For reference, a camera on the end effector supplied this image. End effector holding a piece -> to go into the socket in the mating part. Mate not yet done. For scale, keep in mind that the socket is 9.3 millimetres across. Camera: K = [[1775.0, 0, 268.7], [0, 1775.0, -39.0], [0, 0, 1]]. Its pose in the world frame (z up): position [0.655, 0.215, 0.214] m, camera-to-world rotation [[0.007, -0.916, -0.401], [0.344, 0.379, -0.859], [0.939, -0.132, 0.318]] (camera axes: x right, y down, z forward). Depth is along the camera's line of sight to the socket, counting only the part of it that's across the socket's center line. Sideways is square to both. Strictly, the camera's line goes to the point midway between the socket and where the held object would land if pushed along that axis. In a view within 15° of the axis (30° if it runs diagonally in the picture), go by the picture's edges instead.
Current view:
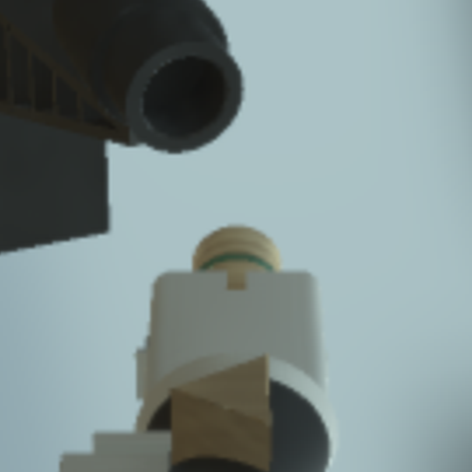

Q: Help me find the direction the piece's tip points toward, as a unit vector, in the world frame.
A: [0.00, -0.94, 0.33]
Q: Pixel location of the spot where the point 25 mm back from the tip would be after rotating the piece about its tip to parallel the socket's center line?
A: (346, 426)
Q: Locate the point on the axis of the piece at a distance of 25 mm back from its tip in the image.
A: (236, 440)
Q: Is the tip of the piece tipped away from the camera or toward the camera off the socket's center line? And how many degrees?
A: away, 10°
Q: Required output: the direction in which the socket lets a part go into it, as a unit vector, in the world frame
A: [0.00, -1.00, -0.02]
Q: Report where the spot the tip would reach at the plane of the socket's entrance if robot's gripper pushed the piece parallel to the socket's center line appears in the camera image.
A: (146, 125)
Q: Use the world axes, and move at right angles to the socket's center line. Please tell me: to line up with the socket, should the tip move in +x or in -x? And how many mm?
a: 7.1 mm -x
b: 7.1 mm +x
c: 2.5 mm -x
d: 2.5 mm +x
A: d
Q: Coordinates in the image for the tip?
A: (236, 261)
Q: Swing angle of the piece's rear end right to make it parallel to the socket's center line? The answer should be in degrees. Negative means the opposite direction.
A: 18
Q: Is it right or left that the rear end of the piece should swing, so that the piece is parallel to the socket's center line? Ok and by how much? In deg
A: right, 18°
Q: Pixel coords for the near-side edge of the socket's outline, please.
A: (164, 66)
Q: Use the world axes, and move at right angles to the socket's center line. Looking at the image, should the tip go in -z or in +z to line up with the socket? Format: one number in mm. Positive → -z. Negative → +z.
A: -4.3
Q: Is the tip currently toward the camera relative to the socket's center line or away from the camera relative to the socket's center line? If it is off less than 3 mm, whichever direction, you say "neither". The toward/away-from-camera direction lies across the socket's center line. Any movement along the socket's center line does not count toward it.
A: neither
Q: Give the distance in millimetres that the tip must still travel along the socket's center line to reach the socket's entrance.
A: 27.1 mm
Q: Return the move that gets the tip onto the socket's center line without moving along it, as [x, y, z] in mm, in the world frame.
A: [2.5, -0.1, 4.3]
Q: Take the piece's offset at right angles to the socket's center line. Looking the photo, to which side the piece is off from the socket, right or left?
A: Left
